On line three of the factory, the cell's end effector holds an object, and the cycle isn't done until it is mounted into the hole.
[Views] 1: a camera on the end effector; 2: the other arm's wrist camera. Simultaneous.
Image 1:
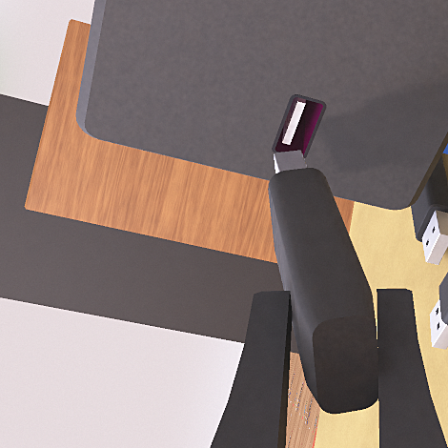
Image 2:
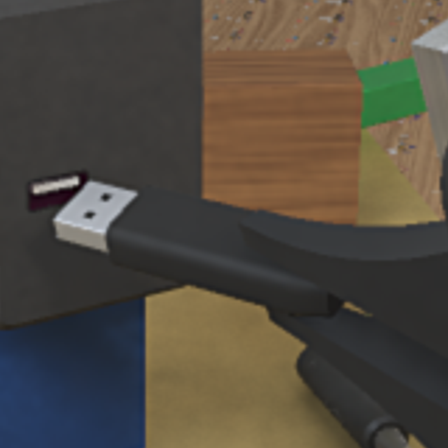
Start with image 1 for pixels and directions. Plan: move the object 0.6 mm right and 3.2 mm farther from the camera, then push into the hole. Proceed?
No. That move goes the wrong way. Tilt the object's rear end 8.4 degrees left and 21.6 degrees farther from the camera, pivoting on its tip. Roll it 20.1 degrees clockwise, as seen from its rear end. Move the object 0.6 mm right and 3.2 mm closer to the camera. Then guide it straight in.
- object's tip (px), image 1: (290, 185)
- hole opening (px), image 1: (298, 128)
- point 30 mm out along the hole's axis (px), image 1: (289, 259)
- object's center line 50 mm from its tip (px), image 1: (341, 347)
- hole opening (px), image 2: (58, 191)
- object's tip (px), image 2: (73, 209)
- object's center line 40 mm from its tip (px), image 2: (270, 261)
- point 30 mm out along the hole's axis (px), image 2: (149, 233)
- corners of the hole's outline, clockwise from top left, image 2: (28, 184), (87, 171), (87, 198), (29, 210)
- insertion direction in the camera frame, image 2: [-0.47, -0.31, 0.83]
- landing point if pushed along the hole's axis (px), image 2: (43, 194)
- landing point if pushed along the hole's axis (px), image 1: (293, 142)
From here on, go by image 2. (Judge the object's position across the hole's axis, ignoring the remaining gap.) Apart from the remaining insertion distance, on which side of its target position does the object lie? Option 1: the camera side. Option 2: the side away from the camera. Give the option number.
1
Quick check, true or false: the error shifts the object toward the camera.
True
